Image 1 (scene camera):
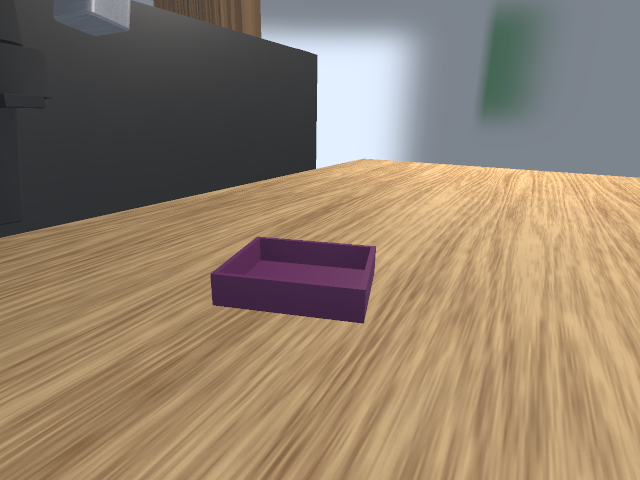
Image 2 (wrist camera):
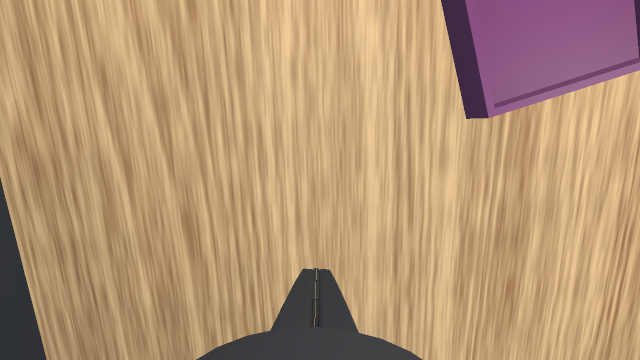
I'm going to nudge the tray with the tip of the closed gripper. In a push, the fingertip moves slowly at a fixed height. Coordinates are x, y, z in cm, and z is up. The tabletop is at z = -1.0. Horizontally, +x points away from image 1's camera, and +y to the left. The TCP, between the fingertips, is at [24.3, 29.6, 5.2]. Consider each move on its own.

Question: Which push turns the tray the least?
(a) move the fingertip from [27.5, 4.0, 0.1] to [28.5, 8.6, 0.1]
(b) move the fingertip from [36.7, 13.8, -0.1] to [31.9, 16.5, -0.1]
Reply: (a)
